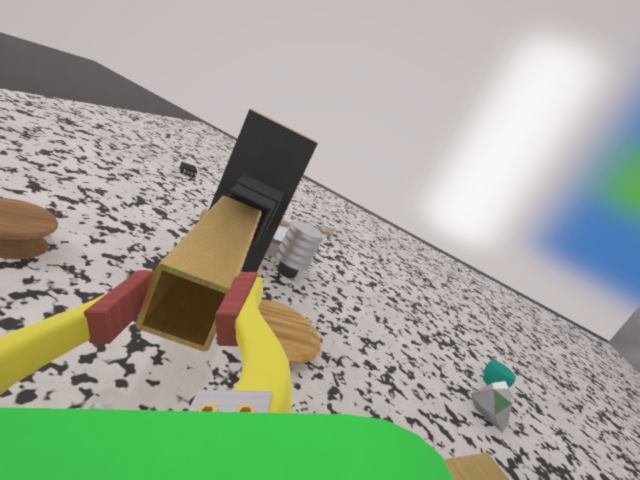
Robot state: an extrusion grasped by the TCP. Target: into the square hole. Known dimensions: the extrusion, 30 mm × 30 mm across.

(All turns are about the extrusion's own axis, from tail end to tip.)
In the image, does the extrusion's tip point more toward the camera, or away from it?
away

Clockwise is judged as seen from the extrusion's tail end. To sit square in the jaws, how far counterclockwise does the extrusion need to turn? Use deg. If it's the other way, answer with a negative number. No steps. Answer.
24
